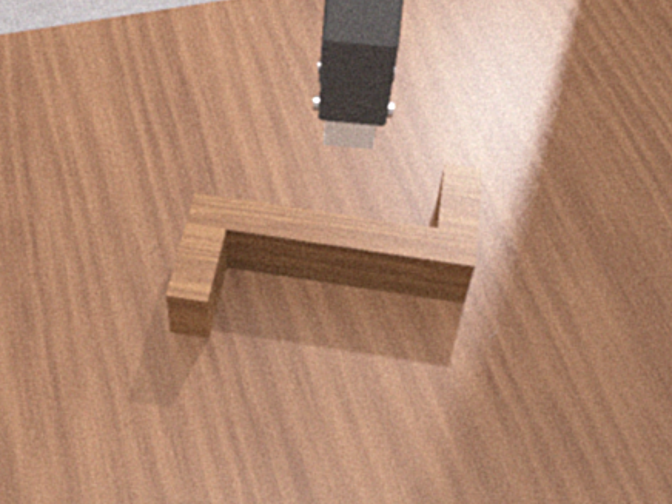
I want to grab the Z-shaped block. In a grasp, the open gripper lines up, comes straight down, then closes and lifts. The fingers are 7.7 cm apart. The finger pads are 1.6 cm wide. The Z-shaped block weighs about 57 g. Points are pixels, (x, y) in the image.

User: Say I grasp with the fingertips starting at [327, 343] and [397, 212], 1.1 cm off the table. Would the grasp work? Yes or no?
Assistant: Yes
